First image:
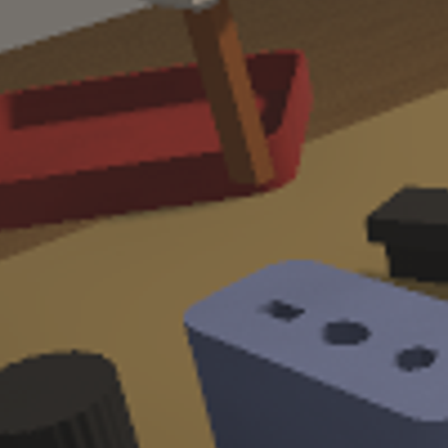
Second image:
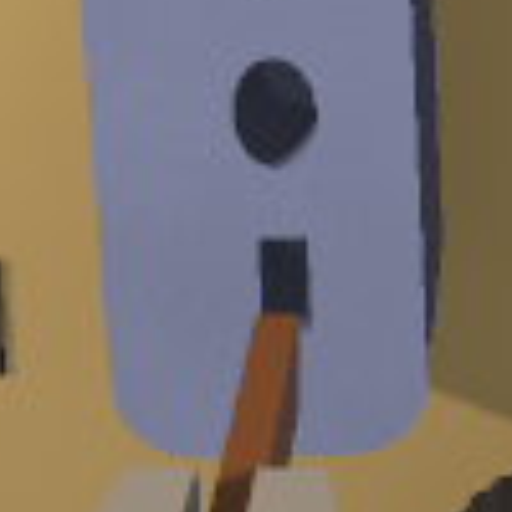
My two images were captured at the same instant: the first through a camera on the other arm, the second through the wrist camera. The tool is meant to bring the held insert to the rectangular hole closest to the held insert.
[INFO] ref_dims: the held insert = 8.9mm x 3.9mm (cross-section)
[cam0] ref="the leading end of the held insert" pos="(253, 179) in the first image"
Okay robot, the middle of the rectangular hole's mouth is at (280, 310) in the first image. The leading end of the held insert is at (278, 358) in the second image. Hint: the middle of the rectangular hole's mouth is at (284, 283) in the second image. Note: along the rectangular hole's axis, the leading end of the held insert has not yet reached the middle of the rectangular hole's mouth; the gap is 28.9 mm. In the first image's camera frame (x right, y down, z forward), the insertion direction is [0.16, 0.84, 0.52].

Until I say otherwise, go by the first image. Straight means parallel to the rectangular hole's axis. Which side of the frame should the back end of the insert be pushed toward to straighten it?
Right
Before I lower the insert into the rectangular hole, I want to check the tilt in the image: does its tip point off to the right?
Yes
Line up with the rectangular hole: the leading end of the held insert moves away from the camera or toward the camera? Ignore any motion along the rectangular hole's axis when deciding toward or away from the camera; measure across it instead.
away
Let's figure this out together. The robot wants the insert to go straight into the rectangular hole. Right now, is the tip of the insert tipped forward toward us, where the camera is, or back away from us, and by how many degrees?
Forward toward us, 5 degrees.
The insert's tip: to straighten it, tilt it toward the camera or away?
Away, by 5°.
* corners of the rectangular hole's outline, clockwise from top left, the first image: (254, 310), (274, 299), (307, 311), (287, 322)
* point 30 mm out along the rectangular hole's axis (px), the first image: (250, 166)
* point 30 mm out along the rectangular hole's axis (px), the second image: (251, 399)
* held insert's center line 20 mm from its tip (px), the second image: (254, 475)
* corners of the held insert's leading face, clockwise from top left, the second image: (255, 314), (298, 314), (300, 401), (258, 401)
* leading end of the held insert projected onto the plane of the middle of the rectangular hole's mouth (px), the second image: (307, 251)
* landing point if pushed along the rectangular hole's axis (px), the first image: (282, 320)
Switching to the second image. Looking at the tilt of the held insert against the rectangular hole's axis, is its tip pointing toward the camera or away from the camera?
toward
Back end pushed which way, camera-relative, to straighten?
Toward the camera.
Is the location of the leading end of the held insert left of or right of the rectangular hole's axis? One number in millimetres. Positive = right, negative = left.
1
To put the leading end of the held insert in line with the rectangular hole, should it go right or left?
left
